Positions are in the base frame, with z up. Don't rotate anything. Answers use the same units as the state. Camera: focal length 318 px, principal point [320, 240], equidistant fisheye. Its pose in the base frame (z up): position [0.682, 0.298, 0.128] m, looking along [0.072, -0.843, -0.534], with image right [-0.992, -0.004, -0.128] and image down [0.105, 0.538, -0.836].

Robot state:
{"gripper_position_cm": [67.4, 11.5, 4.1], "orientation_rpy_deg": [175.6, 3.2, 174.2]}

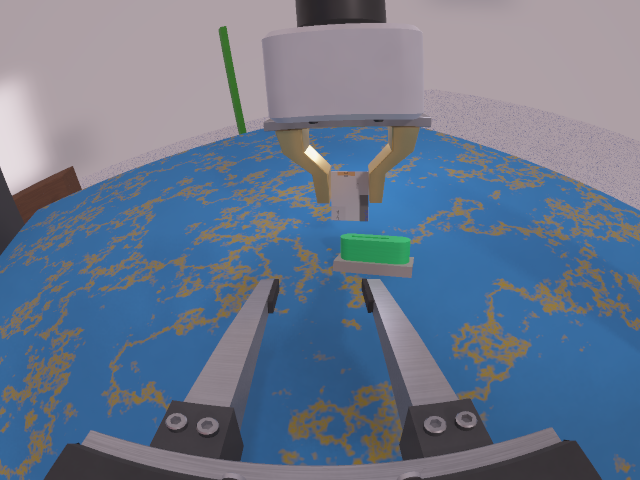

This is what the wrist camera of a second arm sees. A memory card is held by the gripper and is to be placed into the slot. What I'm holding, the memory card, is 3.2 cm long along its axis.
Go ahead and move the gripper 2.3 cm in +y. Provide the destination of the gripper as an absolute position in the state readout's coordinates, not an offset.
[67.4, 13.8, 4.1]
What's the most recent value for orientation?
[175.6, 3.2, 174.2]
